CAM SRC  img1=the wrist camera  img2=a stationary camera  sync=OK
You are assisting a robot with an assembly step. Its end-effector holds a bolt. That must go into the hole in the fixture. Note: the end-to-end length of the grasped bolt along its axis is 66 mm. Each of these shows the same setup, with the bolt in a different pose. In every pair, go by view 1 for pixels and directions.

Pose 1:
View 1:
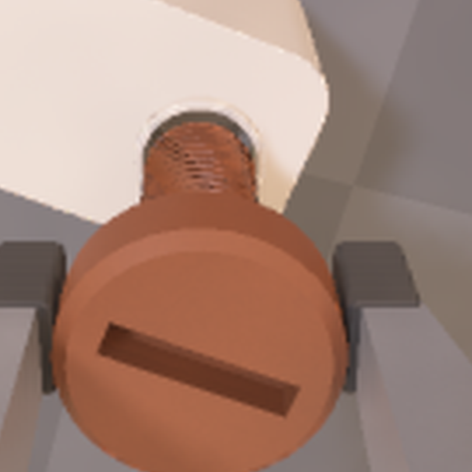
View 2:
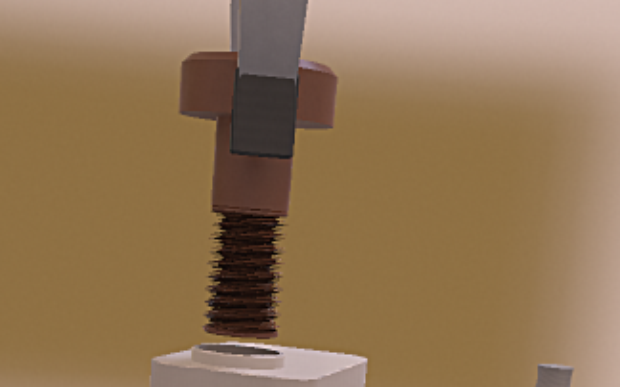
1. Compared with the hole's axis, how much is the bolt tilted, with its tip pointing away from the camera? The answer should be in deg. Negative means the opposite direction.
0
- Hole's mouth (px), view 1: (199, 165)

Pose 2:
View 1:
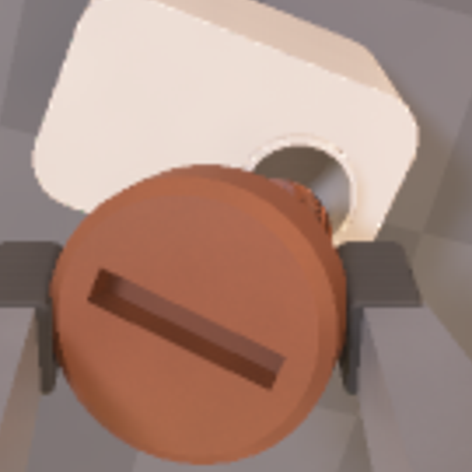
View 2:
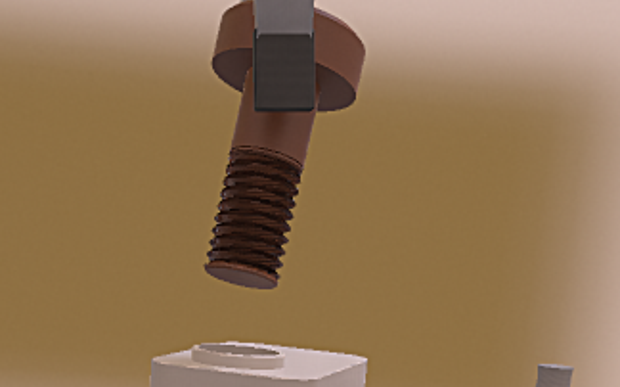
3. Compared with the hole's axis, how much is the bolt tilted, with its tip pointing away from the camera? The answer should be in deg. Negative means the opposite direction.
+12
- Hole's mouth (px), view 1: (297, 197)

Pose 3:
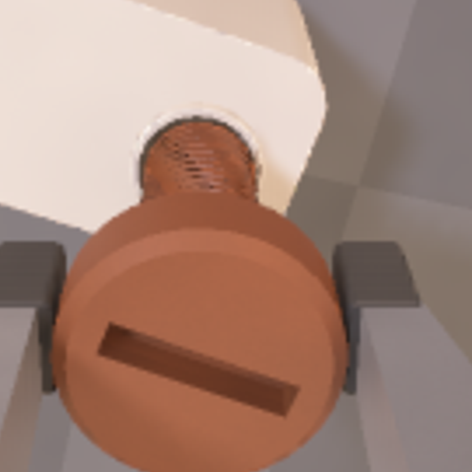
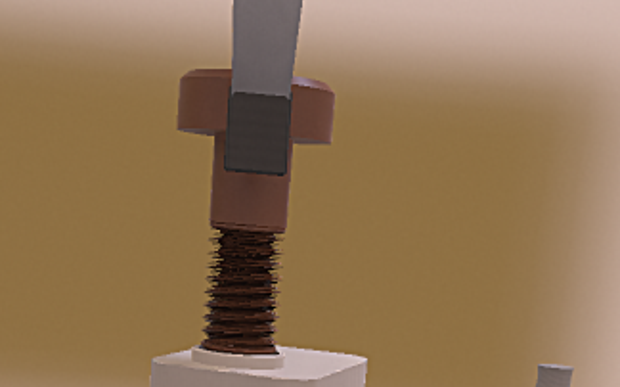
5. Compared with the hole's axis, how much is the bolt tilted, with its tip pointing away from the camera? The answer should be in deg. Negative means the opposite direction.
0
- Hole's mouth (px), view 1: (196, 172)

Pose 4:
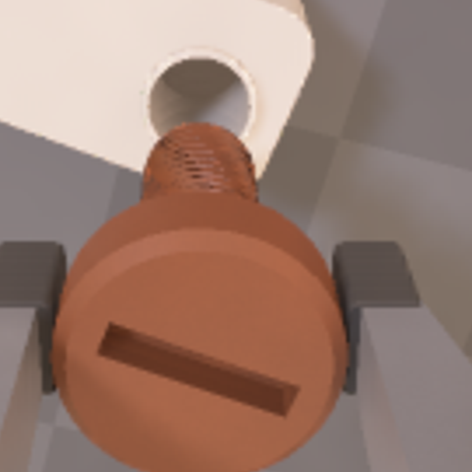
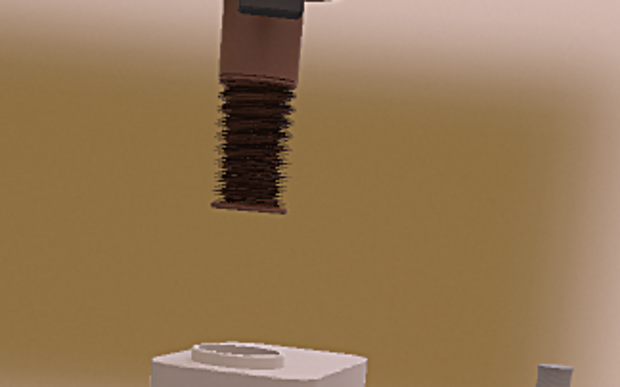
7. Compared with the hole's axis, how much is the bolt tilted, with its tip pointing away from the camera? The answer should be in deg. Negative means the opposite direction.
0
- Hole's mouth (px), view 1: (199, 107)
